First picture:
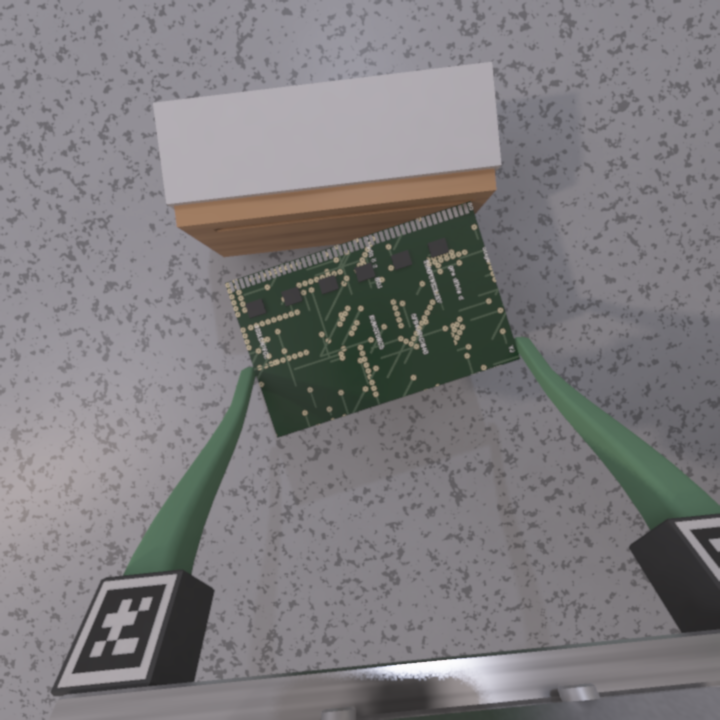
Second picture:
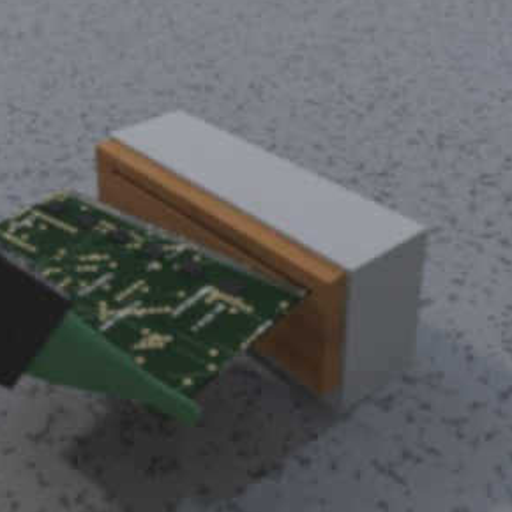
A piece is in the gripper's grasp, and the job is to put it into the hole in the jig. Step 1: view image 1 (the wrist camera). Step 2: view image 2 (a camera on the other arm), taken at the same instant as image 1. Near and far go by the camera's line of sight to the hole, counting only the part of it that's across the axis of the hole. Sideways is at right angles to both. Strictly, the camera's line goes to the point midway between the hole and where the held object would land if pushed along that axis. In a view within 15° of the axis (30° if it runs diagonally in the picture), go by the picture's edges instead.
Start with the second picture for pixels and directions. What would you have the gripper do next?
Swing the piece's back end 7° toward the top of the picture and 10° to the far side, pivoting on its leading end. Then slide it straight in.
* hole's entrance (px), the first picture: (343, 215)
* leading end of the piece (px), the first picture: (346, 242)
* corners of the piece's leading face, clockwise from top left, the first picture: (230, 280), (464, 202), (462, 204), (232, 281)
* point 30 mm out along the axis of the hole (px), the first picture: (353, 297)
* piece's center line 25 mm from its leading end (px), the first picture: (368, 307)
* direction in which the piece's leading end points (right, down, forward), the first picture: [-0.31, -0.95, -0.02]
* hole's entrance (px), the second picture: (198, 224)
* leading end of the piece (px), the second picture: (174, 235)
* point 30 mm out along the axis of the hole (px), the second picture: (120, 259)
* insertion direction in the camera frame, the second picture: [0.79, -0.24, 0.57]
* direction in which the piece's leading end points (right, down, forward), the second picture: [0.65, -0.27, 0.71]
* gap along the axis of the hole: 9.8 mm
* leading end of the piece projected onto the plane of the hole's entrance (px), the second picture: (198, 224)
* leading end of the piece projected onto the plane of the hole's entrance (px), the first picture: (343, 215)
